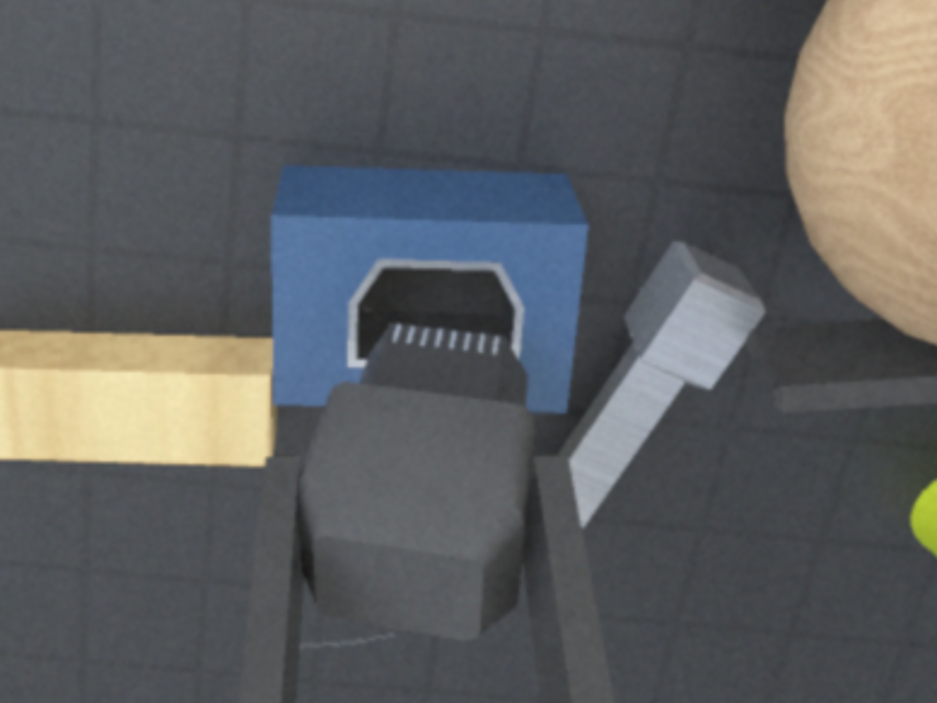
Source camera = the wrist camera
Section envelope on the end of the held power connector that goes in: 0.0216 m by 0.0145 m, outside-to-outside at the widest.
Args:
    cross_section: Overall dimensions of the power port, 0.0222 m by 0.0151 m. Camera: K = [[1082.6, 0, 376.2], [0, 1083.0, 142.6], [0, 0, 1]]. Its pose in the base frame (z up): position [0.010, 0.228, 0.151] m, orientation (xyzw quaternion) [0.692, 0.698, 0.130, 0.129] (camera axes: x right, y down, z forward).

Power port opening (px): (436, 316)
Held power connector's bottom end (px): (447, 372)
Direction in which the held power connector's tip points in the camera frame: [0.21, -0.45, 0.87]
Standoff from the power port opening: 8.0 mm
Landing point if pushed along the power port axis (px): (443, 340)
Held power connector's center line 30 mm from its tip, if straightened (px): (464, 526)
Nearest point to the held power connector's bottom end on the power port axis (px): (439, 346)

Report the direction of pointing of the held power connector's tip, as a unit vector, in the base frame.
[-0.11, 0.20, -0.97]

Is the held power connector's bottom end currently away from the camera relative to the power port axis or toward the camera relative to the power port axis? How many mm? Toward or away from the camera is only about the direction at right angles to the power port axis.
Away, 4.1 mm

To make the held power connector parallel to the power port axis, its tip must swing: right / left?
Left

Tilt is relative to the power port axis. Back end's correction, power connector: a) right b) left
a

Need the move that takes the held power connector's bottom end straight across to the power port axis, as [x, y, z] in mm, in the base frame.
[-4.0, -1.2, 0.0]

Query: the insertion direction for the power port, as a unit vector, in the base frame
[0.00, 0.00, -1.00]

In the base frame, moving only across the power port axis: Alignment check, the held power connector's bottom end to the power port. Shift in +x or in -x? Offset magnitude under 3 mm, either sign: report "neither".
-x

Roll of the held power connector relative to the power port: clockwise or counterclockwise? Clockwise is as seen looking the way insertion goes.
Counterclockwise

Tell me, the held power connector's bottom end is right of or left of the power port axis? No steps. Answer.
Right

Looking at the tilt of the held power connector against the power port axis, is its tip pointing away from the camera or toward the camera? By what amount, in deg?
Toward, 5°

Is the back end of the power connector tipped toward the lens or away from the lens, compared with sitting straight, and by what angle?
Away from the lens, 5°

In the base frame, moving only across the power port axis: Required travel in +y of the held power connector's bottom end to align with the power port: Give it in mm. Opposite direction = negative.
-1.2
